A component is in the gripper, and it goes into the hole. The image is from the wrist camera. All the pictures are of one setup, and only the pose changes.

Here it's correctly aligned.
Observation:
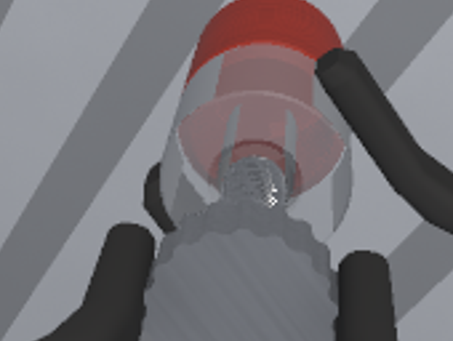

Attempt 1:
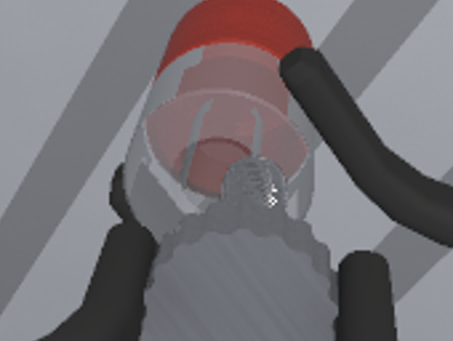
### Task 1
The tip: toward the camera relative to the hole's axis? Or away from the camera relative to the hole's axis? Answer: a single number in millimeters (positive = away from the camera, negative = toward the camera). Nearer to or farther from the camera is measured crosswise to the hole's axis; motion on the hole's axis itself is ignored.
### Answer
-0.6

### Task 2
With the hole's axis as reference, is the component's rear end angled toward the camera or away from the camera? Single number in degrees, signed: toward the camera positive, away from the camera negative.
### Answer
0

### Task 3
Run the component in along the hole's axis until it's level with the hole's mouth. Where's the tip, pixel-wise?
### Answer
[255, 182]

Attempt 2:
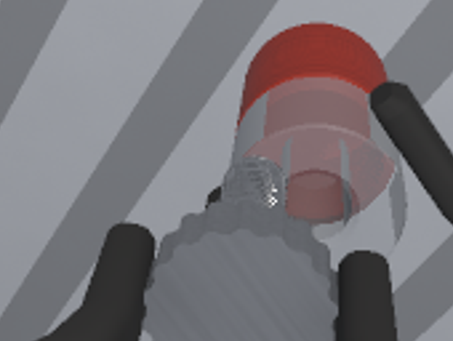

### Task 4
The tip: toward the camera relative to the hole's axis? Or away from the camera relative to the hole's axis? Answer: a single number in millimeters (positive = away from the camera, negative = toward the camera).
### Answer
-6.6

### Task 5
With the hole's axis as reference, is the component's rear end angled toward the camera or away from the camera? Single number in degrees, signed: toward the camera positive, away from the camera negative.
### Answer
0

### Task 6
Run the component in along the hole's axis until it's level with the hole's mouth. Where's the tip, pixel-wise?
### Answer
[257, 160]

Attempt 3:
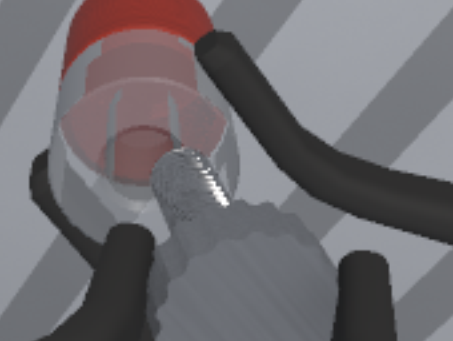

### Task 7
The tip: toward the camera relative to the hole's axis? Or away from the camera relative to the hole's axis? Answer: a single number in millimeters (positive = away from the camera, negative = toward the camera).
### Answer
0.3

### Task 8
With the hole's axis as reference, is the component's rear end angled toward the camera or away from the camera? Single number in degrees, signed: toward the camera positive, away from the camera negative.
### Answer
-2

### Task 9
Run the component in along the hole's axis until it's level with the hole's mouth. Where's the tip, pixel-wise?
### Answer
[180, 170]

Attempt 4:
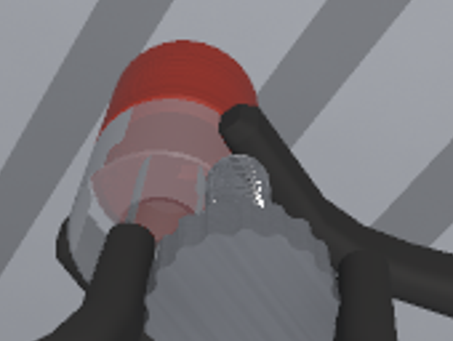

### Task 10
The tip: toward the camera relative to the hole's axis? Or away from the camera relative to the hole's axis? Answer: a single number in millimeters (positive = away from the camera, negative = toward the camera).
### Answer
-9.1

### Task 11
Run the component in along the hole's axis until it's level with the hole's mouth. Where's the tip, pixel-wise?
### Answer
[237, 182]
